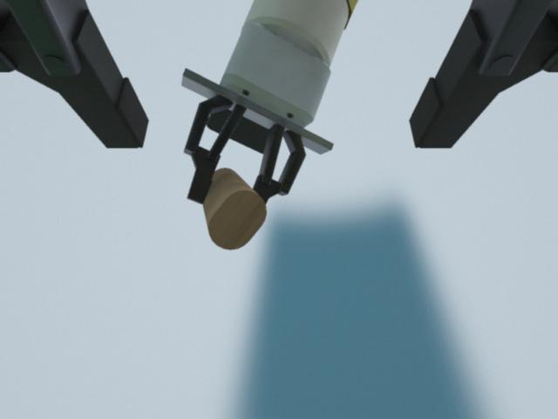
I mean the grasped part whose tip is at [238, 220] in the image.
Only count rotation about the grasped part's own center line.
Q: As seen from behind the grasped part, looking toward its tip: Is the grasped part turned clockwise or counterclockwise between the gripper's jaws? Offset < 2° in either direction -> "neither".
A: Counterclockwise
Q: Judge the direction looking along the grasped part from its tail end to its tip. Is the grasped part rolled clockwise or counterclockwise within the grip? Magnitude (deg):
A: Counterclockwise, 15.1°
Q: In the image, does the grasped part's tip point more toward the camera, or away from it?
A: Toward
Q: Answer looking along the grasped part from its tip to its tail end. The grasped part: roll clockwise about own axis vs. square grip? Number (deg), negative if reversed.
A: 15.1
